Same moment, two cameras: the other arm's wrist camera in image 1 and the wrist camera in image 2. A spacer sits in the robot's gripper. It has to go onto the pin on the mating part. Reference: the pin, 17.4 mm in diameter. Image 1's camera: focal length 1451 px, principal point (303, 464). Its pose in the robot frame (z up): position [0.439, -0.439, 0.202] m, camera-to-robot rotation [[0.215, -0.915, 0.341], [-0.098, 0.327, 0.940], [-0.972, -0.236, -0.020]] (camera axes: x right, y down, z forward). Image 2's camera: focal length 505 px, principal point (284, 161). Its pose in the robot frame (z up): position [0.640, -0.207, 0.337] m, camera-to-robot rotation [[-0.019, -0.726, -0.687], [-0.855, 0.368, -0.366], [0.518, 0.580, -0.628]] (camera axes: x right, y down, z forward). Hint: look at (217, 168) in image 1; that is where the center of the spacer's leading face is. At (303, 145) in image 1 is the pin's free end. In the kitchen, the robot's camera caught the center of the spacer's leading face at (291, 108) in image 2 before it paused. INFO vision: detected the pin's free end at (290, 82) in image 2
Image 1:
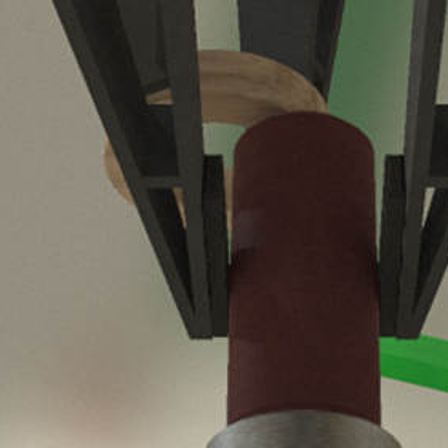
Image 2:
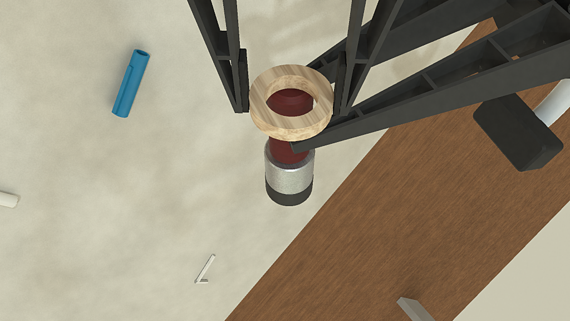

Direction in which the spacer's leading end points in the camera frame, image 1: [0.00, 0.91, -0.42]
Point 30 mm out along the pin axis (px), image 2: (291, 16)
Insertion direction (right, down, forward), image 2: [0.00, 0.55, 0.83]
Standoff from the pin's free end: 0.2 mm
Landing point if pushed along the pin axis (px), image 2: (291, 108)
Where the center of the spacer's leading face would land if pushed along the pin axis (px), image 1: (217, 170)
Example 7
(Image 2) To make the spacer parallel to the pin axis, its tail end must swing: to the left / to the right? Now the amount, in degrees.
0.4° left
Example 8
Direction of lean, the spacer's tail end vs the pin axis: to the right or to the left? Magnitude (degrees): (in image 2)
0.4° right
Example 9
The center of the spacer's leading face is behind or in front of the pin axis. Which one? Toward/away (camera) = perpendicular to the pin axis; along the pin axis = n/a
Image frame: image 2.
In front
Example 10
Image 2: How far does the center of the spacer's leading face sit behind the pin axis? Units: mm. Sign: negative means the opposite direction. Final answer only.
-12.0
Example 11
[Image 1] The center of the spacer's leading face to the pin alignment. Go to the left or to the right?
Right
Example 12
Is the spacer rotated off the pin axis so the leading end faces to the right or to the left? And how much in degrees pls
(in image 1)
0.2° right
